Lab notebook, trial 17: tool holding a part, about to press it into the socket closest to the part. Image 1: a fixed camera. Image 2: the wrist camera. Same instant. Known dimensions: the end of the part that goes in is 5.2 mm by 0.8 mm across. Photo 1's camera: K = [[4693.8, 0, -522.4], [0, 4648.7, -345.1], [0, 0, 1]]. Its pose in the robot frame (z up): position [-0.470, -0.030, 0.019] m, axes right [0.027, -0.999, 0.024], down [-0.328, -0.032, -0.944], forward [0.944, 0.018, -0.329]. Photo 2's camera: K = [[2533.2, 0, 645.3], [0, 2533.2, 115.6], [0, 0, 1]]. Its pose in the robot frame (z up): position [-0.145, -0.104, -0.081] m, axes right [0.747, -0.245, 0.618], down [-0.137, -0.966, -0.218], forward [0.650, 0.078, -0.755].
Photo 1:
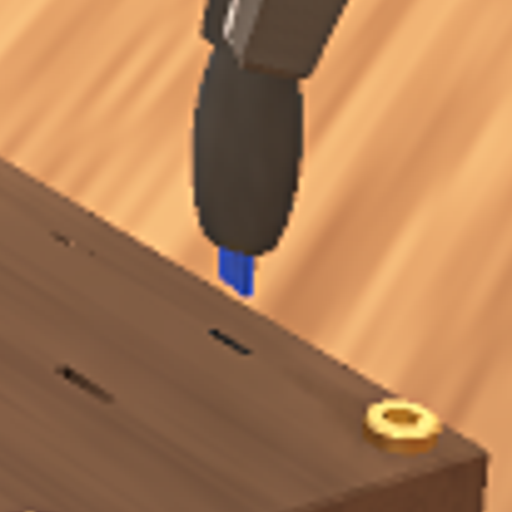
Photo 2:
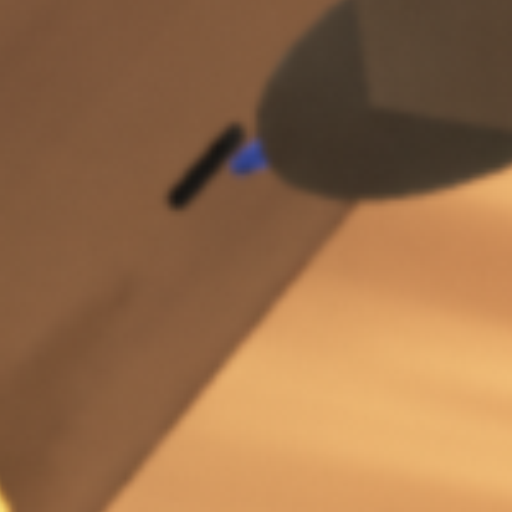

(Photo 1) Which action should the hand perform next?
Twist the part 9° counterclockwise, as seen from its rear end. Then guide it straight in.
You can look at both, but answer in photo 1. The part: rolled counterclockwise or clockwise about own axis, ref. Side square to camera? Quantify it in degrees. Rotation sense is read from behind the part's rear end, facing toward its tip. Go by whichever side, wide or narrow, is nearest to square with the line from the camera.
Hard to tell from this view: somewhere between 3° counterclockwise and 42° counterclockwise. I'd look again from closer, or from another side.
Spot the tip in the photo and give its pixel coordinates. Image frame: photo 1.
(234, 286)
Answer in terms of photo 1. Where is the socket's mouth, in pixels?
(229, 342)
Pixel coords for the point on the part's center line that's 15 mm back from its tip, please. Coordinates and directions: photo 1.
(247, 137)
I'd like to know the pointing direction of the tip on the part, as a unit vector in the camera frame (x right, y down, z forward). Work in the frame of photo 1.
[-0.02, 0.94, 0.33]
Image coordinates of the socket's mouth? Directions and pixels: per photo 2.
(207, 166)
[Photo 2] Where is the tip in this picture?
(271, 140)
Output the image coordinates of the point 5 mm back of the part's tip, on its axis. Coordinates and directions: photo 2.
(331, 114)
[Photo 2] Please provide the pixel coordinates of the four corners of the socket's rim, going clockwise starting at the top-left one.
(233, 118), (249, 135), (179, 215), (163, 197)
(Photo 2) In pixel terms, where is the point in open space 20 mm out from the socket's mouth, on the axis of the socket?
(457, 62)
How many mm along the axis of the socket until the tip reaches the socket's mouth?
5.6 mm
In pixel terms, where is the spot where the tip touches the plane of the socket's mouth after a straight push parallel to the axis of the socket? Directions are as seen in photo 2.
(207, 166)
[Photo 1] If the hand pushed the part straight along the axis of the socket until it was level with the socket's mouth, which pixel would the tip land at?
(229, 342)
